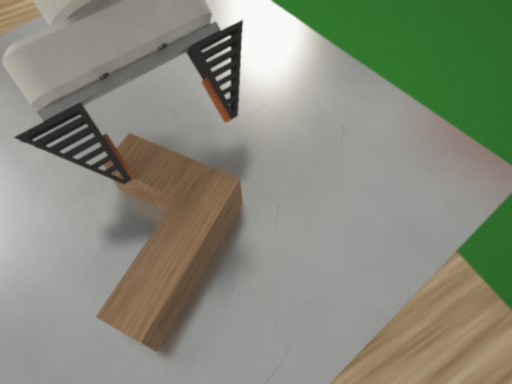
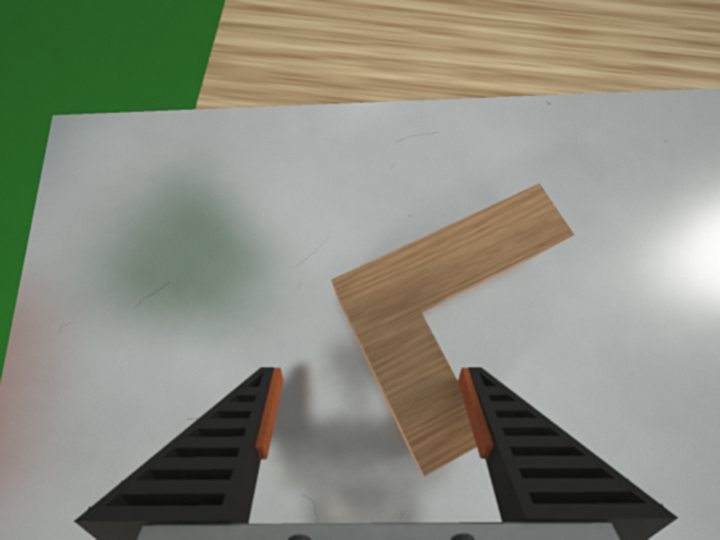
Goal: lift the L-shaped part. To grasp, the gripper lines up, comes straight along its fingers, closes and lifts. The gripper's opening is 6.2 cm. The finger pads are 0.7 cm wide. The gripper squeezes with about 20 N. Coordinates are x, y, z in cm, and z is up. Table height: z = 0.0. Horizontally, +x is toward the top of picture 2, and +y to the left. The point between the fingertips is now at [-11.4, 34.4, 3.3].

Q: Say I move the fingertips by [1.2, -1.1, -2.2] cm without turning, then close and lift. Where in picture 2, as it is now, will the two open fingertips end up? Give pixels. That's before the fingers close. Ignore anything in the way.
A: [320, 341] and [466, 341]

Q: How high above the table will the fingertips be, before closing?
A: 1.2 cm

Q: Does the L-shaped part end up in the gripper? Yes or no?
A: Yes

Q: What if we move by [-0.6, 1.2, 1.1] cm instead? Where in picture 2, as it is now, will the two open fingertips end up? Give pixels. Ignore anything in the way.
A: [237, 395] and [434, 395]

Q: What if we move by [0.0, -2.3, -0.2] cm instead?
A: [347, 373] and [520, 373]

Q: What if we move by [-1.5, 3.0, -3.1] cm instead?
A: [225, 407] and [371, 407]

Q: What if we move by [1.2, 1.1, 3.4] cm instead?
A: [216, 332] and [453, 332]
